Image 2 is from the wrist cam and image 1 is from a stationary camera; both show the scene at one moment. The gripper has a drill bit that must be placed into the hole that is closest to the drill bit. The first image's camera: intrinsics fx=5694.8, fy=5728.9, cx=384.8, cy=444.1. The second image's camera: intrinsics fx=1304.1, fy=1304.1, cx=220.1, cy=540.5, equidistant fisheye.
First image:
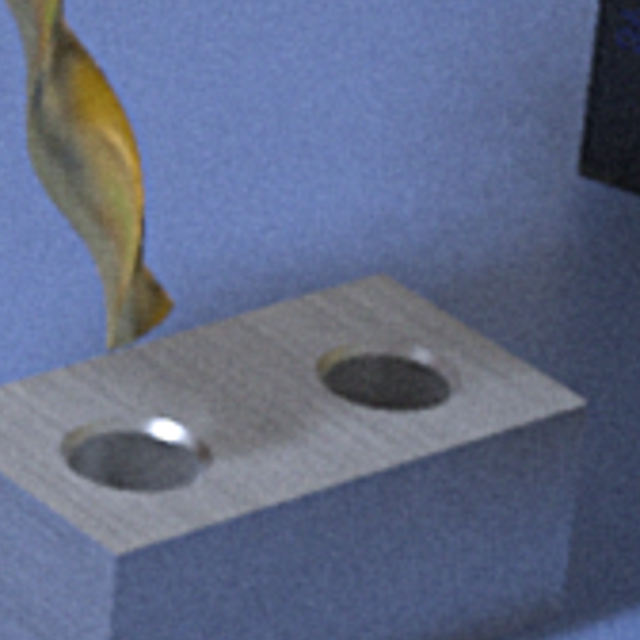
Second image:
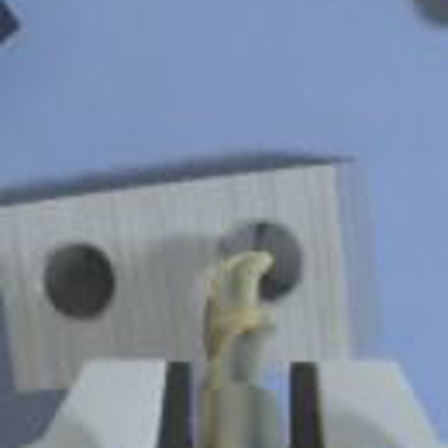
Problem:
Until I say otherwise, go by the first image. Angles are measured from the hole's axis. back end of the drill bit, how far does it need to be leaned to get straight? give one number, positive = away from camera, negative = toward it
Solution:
-4°

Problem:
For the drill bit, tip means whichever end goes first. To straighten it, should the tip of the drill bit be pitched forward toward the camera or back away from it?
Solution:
The tip should be pitched back away from the camera.

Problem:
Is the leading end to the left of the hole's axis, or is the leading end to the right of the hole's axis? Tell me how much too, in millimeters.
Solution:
Left, 0.7 mm

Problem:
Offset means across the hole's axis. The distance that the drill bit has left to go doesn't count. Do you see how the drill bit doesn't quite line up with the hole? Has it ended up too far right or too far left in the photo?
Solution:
It's ended up too far left.

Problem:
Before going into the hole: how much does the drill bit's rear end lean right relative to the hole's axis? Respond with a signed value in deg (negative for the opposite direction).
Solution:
-22
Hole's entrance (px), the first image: (136, 454)
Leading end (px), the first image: (140, 324)
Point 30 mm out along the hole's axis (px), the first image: (163, 152)
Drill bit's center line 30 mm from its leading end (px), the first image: (39, 17)
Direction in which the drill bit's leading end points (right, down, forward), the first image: [0.27, 0.87, 0.41]
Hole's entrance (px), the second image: (260, 262)
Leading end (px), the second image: (240, 270)
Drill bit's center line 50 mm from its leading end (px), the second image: (240, 444)
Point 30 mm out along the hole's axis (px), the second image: (195, 287)
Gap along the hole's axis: 13.5 mm
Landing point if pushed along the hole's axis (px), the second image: (266, 260)
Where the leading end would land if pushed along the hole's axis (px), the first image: (128, 458)

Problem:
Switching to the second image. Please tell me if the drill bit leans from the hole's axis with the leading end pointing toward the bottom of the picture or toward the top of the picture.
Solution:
Up

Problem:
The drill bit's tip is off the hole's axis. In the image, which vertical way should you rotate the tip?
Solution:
Down
